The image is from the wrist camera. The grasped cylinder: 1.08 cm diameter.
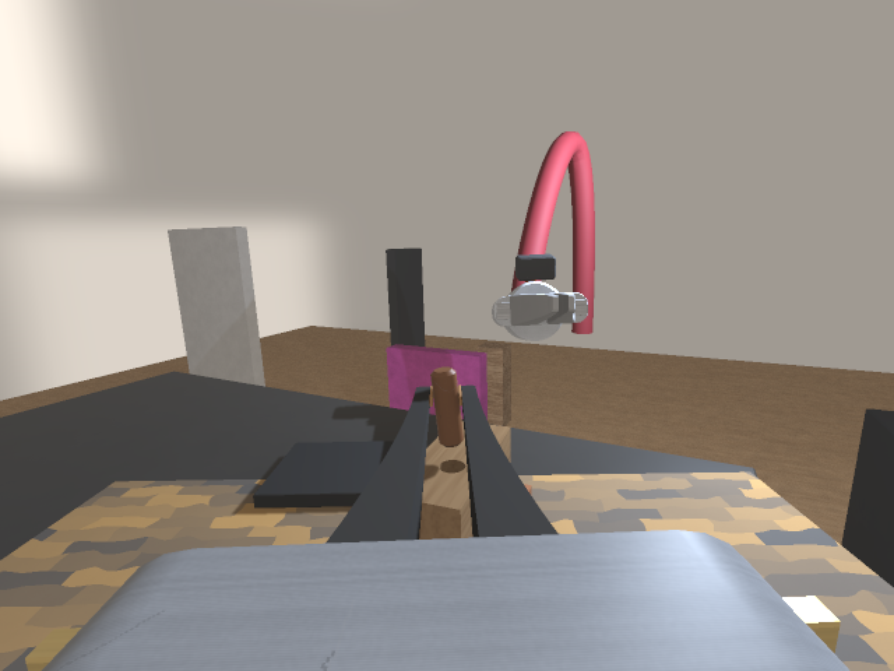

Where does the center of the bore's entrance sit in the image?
(452, 466)
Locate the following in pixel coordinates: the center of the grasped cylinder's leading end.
(451, 443)
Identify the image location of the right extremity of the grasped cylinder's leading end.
(460, 442)
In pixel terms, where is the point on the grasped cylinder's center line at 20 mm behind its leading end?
(446, 399)
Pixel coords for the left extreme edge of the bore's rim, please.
(438, 466)
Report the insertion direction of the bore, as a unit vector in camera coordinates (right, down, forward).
[0.02, 0.98, 0.21]
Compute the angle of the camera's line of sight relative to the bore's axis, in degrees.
62
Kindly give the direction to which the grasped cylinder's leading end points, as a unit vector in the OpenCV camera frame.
[0.11, 0.97, 0.21]
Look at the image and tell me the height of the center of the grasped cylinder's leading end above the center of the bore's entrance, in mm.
7.3
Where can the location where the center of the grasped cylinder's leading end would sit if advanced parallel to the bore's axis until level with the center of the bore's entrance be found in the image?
(452, 459)
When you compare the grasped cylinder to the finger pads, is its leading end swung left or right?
right
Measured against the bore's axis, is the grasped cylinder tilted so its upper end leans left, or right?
left
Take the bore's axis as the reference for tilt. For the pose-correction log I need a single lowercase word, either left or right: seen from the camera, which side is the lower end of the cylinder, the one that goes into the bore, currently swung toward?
right
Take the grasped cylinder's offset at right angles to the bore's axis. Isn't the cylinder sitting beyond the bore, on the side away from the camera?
Yes
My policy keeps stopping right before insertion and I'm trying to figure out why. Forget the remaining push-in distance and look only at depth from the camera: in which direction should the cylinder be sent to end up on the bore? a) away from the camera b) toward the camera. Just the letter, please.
b
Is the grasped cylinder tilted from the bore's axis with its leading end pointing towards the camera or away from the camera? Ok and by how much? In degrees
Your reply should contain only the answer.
0°
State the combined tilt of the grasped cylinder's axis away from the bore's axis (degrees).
5
